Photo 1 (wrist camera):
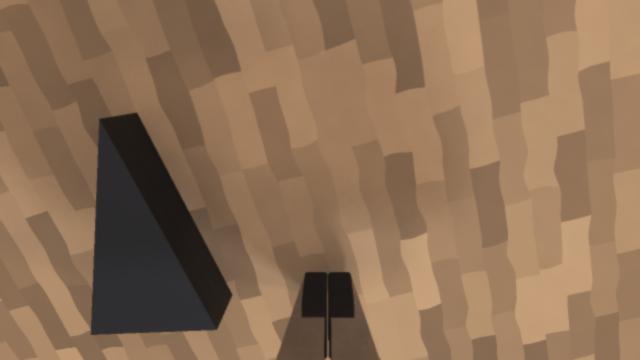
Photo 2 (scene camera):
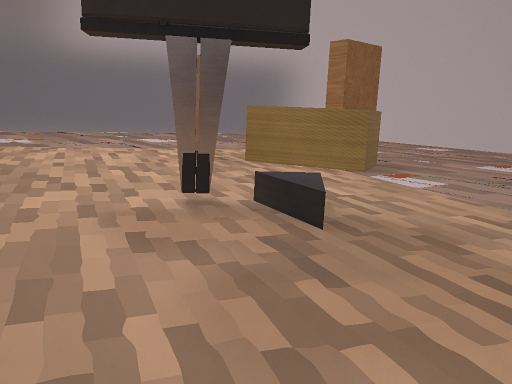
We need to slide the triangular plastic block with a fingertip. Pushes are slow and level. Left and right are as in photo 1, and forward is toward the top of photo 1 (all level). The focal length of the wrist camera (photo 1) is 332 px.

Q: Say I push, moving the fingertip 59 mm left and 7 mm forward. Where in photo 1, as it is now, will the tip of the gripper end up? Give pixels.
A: (141, 267)

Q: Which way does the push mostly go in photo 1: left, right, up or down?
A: left

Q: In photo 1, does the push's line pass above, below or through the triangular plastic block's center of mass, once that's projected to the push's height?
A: Below it

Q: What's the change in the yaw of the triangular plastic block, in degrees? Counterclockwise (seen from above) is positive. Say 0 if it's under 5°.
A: -45
